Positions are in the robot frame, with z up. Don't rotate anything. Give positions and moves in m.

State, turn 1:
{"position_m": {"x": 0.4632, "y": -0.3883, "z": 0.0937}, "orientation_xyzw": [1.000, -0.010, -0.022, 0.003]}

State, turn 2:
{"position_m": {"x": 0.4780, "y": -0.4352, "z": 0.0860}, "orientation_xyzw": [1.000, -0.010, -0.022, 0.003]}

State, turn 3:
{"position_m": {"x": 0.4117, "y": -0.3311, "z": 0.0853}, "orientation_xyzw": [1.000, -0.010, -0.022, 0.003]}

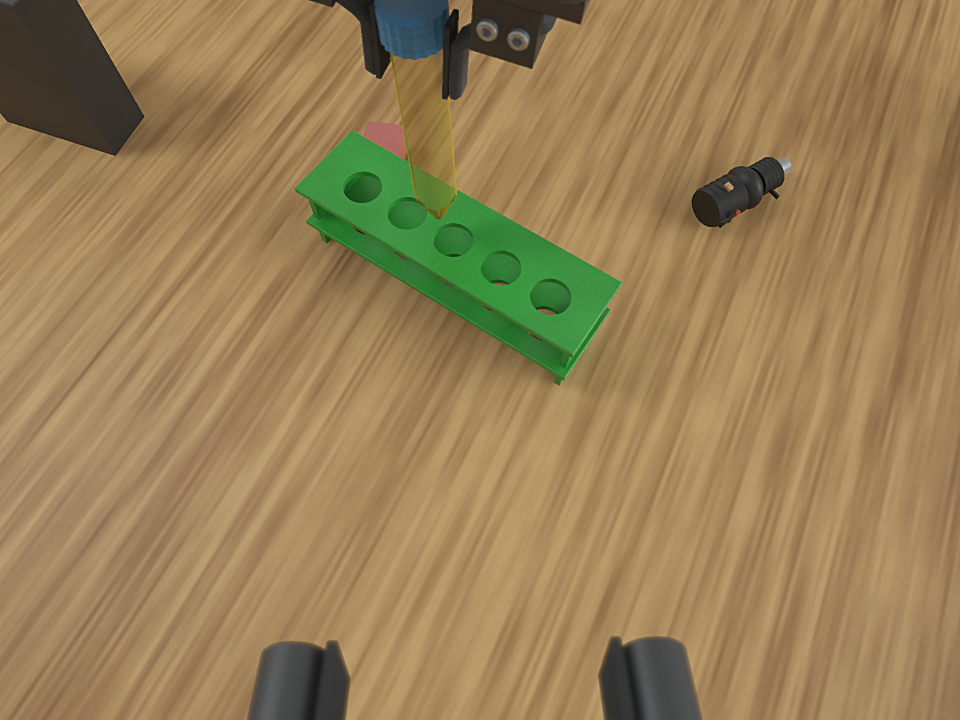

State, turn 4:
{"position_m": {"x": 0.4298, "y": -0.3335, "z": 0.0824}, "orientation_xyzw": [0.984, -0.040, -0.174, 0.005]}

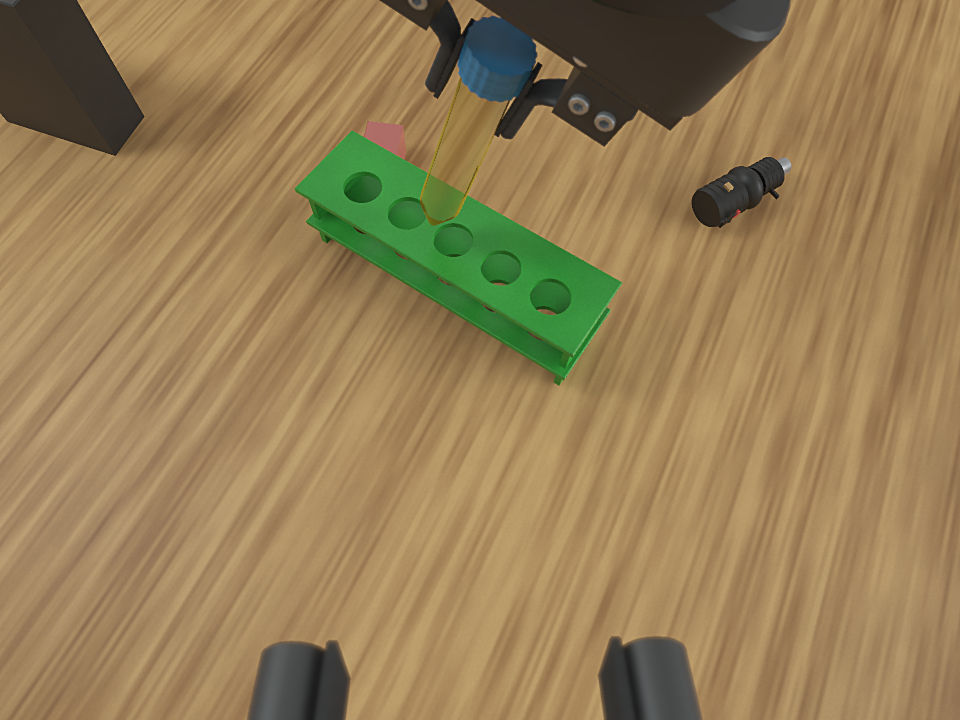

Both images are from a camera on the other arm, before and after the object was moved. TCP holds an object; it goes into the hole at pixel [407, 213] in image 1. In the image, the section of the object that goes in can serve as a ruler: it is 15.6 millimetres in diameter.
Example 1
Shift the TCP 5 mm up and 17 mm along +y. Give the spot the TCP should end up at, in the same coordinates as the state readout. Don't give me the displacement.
{"x": 0.4298, "y": -0.3165, "z": 0.0874}
